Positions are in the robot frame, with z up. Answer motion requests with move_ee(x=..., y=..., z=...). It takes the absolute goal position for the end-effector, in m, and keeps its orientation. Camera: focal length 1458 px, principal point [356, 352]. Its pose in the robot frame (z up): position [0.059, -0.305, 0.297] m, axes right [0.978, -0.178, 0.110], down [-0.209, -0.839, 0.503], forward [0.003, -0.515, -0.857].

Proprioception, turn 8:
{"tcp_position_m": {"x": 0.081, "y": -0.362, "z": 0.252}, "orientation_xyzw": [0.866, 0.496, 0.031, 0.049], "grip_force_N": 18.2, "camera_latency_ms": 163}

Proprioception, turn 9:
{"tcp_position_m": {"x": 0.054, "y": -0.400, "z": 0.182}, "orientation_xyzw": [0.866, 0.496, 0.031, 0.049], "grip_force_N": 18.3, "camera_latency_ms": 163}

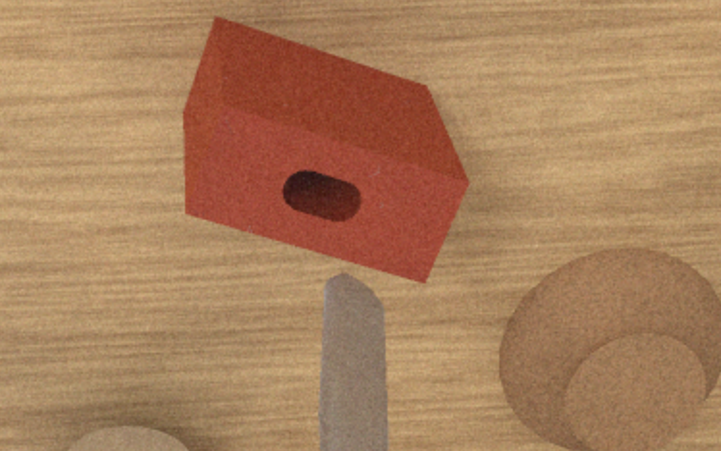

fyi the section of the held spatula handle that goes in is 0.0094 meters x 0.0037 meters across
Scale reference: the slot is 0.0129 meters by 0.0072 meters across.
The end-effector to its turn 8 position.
move_ee(x=0.081, y=-0.362, z=0.252)
